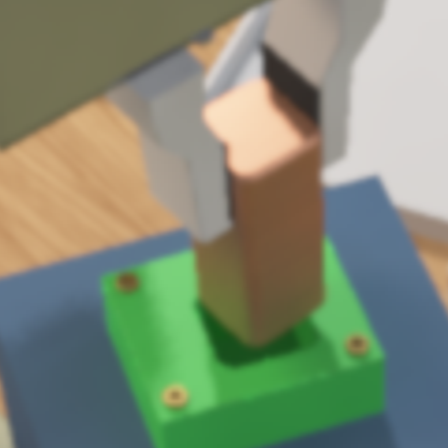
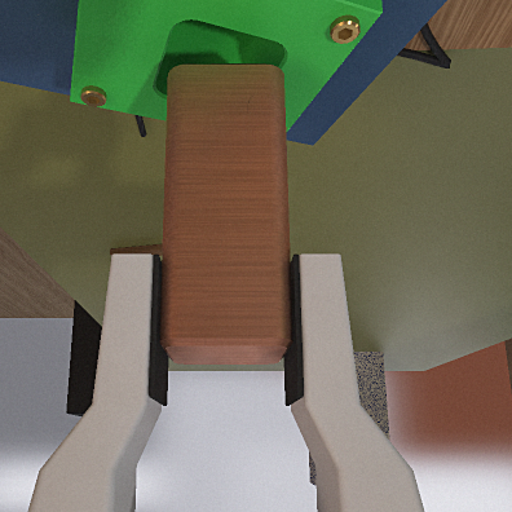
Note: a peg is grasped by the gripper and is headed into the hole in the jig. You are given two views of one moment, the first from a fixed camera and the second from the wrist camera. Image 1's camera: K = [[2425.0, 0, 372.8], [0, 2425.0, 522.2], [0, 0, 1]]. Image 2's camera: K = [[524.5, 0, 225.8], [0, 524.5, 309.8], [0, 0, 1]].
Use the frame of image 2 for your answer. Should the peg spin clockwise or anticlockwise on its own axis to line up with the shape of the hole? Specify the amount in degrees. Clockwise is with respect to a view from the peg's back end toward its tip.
Clockwise, 19°
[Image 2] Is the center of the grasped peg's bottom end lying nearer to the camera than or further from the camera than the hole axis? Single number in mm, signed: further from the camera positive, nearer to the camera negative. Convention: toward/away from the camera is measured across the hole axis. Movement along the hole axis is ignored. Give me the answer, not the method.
0.2
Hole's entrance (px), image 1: (255, 319)
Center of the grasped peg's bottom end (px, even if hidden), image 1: (261, 298)
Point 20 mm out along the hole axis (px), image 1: (252, 266)
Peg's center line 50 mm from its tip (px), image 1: (253, 158)
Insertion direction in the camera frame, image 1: [0.00, 0.58, 0.82]
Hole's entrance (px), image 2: (217, 72)
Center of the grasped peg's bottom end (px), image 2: (226, 98)
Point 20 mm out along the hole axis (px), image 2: (217, 148)
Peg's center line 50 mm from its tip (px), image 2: (226, 306)
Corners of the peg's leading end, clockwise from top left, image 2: (172, 63), (280, 63), (271, 127), (181, 127)
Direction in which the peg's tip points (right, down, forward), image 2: [0.00, -0.97, 0.25]
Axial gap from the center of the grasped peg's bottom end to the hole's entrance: 6.7 mm
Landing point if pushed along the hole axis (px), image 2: (226, 73)
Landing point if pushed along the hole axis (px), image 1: (262, 316)
